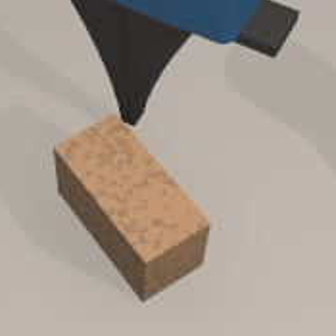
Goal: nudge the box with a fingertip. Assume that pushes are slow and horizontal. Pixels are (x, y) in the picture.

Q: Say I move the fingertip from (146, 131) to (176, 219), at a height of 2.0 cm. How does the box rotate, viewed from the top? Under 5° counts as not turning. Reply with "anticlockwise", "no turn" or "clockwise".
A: clockwise
